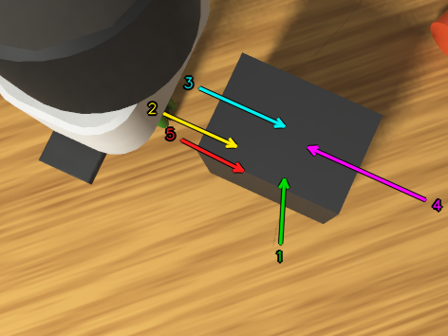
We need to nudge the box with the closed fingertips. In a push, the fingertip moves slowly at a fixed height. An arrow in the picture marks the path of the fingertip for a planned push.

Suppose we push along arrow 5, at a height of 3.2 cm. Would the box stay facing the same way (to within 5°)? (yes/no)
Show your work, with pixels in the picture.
The push goes from (182, 140) to (242, 170).
In the picture, it goes mostly right.
The center of mass is at (286, 147).
The push's line passes below the center of mass.
Pushing right, below the center of mass, turns it counterclockwise.
Answer: no
